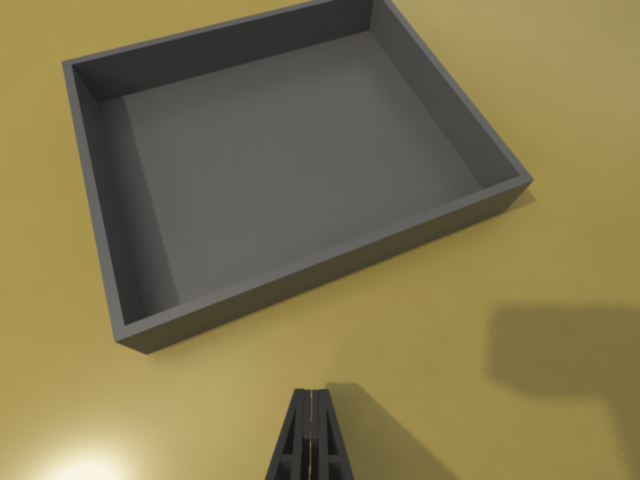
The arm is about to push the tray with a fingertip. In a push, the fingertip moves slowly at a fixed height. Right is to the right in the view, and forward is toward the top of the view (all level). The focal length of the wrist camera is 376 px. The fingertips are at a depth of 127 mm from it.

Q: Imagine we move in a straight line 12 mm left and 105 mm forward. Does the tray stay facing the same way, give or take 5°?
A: Yes.

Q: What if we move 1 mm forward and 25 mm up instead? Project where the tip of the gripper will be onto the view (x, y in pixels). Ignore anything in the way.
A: (311, 405)
